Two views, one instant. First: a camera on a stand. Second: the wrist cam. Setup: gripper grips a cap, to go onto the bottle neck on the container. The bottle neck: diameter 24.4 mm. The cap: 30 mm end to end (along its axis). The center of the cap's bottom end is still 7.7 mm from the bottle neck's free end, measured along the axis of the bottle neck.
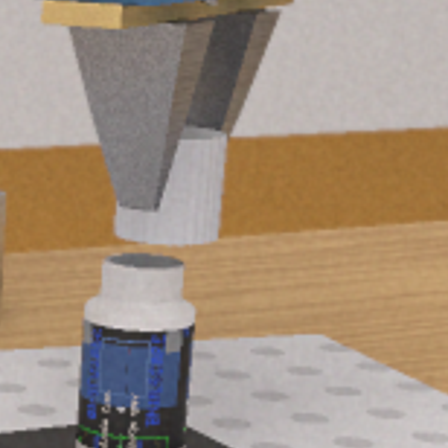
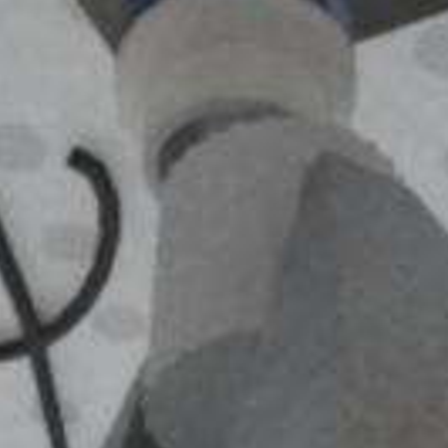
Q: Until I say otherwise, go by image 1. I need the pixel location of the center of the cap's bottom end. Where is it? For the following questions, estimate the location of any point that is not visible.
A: (166, 235)
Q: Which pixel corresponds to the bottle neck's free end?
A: (143, 261)
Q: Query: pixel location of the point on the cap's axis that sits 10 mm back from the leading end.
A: (168, 201)
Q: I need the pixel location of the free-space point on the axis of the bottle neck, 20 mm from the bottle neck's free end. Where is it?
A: (148, 193)
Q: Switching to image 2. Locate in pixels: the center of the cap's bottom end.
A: (283, 209)
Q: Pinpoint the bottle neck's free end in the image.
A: (234, 169)
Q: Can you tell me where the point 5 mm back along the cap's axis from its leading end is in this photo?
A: (284, 239)
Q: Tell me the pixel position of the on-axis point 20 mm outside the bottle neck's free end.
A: (232, 289)
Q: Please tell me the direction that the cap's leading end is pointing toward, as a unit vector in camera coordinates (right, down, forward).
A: [0.01, -0.71, 0.71]
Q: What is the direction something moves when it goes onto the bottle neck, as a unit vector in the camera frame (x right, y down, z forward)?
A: [0.01, -0.71, 0.71]
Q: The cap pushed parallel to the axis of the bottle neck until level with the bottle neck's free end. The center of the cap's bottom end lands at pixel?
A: (282, 166)
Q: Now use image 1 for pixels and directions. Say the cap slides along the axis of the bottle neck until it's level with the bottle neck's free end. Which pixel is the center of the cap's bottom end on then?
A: (164, 261)
